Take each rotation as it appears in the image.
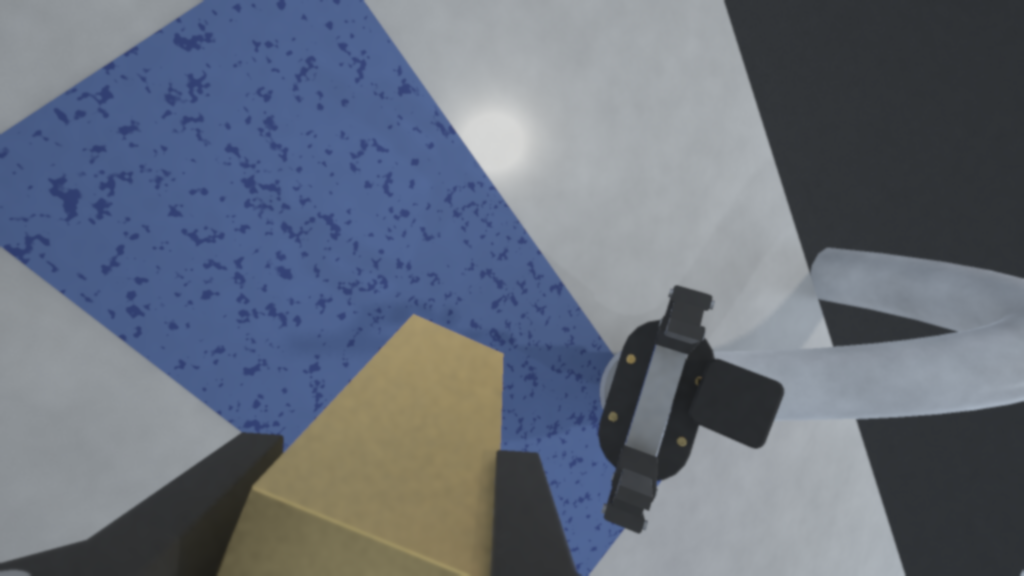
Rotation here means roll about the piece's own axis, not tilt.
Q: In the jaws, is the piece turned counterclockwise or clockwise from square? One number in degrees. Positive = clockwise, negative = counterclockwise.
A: 20.1
